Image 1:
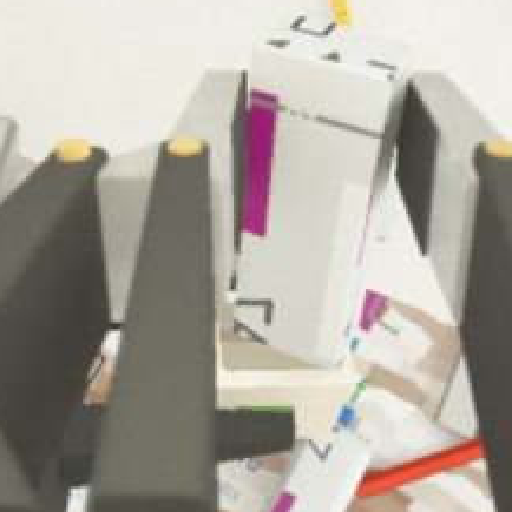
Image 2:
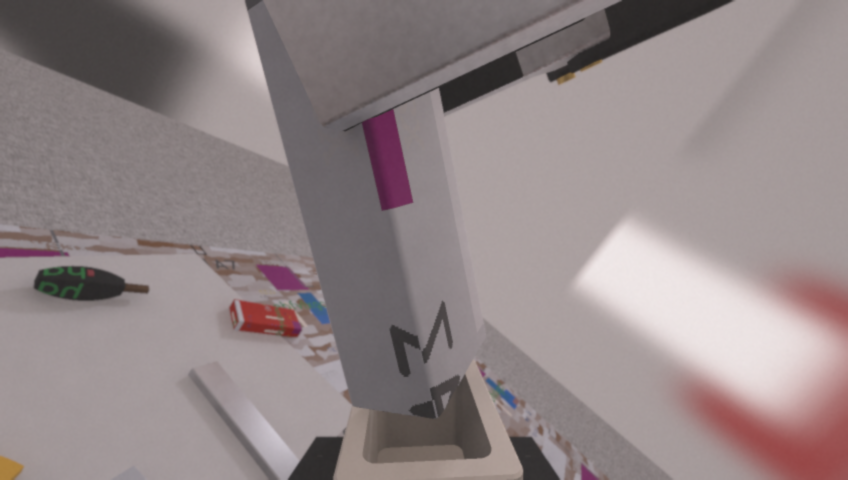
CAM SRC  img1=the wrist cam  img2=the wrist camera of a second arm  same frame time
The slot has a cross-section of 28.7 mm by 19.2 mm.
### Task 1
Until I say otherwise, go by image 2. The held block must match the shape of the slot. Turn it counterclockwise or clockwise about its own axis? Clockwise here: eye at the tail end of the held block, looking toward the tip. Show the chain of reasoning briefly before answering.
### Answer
Across its tip, its midline runs from [392, 365] to [465, 371]
Matched to the slot, that would run from [386, 377] to [467, 359]
So it's rolled about 30° clockwise
Answer: counterclockwise

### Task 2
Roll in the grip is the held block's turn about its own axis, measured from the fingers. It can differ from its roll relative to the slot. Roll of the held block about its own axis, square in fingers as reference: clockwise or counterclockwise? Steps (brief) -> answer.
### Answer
Across its tip, its midline runs from [392, 365] to [465, 371]
Square in the fingers, that would run from [386, 374] to [467, 362]
So it's rolled about 23° clockwise
Answer: clockwise

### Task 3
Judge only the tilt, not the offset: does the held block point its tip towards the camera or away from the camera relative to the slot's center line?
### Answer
away

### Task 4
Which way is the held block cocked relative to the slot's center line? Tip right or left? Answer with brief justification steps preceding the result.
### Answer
Tip at [426, 368]
30 mm back along its center line: [393, 217]
If it were straight, that would be at [426, 213]
The difference has a component of 33.0 px left
At about 5.48 px/mm, that's 33.0 / 5.48 = 6.0 mm
Its tail end leans asin(6.0 / 30) = 12° that way, so its tip points right
Answer: right

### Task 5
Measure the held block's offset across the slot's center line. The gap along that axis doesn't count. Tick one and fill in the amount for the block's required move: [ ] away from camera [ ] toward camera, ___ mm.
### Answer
Toward camera, 4.0 mm

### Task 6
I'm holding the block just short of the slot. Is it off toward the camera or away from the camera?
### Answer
It's off away from the camera.

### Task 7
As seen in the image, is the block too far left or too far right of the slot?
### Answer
Too far right

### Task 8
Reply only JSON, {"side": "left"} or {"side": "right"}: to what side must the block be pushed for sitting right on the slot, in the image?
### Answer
{"side": "left"}

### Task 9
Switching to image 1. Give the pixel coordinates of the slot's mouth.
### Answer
[277, 334]

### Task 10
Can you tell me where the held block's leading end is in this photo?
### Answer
[296, 328]

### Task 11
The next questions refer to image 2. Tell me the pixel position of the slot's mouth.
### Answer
[423, 401]

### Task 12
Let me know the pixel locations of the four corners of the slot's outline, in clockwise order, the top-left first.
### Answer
[376, 365], [461, 363], [495, 457], [360, 464]

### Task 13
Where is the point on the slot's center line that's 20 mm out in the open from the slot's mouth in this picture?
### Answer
[422, 295]

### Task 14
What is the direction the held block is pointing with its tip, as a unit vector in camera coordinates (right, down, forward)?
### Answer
[0.20, 0.97, 0.15]

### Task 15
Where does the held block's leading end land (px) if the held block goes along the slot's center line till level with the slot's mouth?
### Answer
[426, 389]

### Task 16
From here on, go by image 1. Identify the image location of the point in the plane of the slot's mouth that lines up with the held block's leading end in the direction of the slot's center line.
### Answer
[293, 338]
